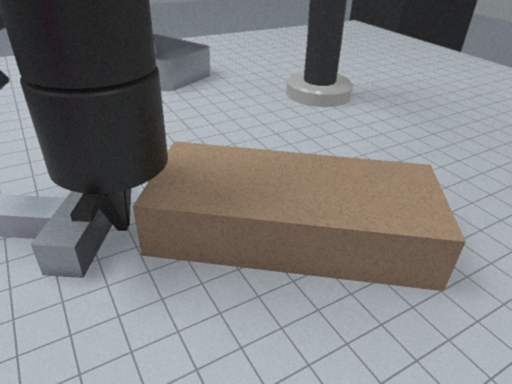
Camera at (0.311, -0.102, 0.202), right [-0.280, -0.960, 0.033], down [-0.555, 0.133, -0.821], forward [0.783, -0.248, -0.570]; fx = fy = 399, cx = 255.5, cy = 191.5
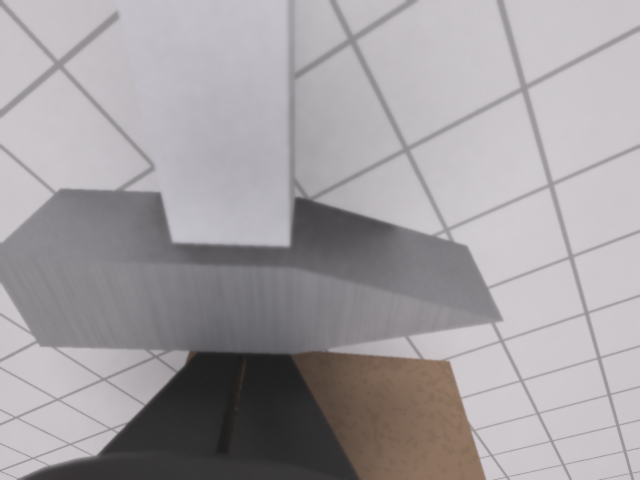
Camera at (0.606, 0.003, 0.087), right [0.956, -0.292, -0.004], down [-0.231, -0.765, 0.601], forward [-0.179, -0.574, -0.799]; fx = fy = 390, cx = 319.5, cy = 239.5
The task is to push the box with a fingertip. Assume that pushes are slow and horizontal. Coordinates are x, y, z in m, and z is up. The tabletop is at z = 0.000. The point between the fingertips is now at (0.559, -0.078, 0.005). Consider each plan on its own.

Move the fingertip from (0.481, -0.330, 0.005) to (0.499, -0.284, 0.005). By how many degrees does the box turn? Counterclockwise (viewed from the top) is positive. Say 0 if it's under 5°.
0

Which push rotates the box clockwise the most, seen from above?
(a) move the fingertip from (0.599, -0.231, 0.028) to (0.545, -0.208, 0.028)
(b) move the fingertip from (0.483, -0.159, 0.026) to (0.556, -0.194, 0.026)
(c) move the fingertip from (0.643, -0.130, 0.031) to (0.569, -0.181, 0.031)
(b)

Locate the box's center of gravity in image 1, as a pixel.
(293, 207)

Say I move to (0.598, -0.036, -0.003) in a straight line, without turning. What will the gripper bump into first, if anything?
The hammer
